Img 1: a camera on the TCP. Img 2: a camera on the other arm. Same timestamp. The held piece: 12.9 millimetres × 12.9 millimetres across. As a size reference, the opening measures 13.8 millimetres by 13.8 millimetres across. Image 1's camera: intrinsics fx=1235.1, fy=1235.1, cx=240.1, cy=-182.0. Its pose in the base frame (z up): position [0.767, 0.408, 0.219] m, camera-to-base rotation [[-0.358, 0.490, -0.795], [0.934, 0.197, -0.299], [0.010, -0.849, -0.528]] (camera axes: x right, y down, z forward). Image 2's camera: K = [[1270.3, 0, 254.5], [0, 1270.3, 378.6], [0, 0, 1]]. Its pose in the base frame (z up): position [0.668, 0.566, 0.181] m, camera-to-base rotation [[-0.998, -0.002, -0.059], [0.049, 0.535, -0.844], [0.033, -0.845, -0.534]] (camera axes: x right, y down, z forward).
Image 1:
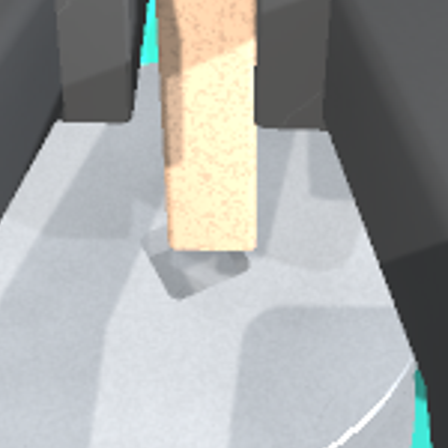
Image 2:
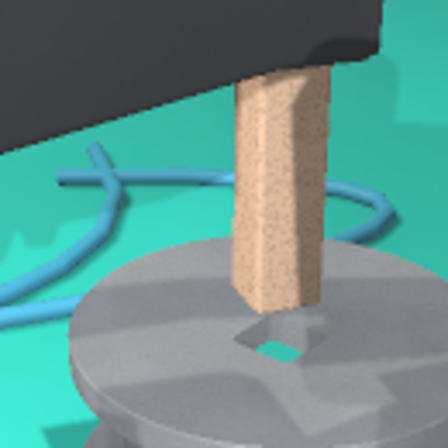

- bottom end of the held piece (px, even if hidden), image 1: (213, 217)
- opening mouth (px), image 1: (194, 252)
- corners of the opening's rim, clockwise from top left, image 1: (136, 237), (214, 205), (253, 268), (173, 303)
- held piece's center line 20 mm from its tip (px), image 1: (211, 123)
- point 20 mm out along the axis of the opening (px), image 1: (193, 163)
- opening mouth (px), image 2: (279, 337)
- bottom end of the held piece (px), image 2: (276, 295)
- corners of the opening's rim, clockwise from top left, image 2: (229, 339), (273, 312), (329, 336), (286, 364)
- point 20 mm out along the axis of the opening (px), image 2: (284, 243)
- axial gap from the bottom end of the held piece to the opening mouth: 11 mm
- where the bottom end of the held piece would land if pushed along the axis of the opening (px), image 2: (273, 347)
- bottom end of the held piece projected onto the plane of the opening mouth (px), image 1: (213, 266)
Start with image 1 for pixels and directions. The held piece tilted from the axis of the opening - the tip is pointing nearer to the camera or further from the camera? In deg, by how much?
1° further
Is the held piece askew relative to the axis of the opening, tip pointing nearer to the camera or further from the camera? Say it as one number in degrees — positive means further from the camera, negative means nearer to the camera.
1
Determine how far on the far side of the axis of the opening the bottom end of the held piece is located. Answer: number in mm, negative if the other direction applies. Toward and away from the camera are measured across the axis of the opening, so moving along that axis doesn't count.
-3
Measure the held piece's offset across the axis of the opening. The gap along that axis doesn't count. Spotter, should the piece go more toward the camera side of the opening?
No
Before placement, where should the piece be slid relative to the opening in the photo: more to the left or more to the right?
It should be slid more to the left.
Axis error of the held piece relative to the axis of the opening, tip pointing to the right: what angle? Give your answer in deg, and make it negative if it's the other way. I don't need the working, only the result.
1
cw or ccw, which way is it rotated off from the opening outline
cw
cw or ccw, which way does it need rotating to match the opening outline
ccw
